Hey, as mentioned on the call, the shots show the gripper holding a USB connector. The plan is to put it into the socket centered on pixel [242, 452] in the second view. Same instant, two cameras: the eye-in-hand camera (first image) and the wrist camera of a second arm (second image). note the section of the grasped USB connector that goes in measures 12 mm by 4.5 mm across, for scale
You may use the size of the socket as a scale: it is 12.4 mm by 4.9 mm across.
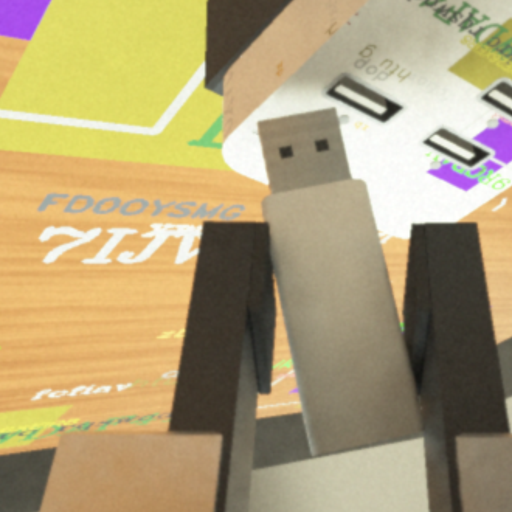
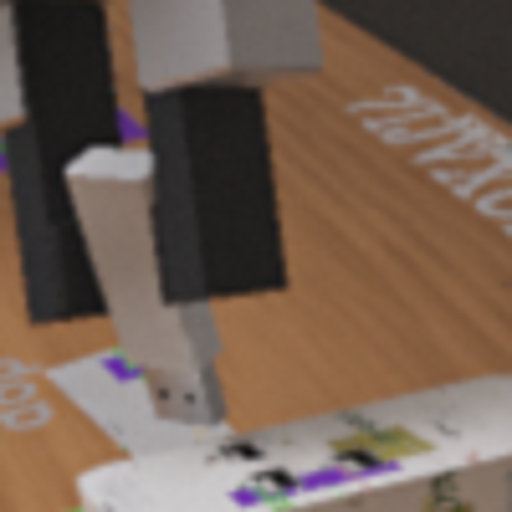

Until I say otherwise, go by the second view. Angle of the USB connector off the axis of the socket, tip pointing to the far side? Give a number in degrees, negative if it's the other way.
20
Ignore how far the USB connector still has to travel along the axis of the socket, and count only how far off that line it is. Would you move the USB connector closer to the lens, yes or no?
Yes
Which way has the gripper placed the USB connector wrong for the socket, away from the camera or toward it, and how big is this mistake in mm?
Away from the camera, 9 mm.
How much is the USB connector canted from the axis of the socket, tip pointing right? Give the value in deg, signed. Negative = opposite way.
5
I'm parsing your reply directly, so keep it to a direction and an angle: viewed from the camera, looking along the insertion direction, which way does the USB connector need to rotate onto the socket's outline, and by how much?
clockwise 39°
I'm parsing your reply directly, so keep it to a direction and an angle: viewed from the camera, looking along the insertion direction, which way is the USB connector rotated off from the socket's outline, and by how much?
counterclockwise 39°
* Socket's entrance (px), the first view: (365, 100)
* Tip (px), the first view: (296, 119)
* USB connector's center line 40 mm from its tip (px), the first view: (355, 386)
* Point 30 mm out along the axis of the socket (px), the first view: (385, 265)
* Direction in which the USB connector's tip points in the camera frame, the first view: [-0.21, -0.94, 0.27]
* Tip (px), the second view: (193, 416)
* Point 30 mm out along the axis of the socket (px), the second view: (208, 270)
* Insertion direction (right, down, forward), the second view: [0.16, 0.95, 0.28]
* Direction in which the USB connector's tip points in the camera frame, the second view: [0.20, 0.78, 0.60]
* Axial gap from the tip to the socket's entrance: 5 mm
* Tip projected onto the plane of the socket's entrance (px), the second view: (198, 447)
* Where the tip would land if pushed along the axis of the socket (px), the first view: (294, 93)
